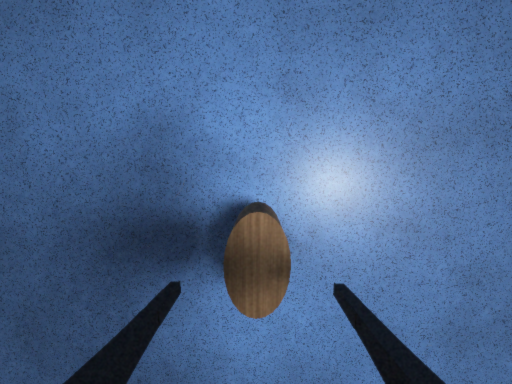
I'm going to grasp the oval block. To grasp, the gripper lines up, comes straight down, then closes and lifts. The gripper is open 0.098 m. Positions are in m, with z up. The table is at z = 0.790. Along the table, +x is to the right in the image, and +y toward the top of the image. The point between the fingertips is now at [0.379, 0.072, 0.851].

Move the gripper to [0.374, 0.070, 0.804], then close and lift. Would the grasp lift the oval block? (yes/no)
yes

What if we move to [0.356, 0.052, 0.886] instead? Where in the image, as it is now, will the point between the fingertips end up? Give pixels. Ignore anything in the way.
[208, 373]

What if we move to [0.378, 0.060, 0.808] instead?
[255, 268]
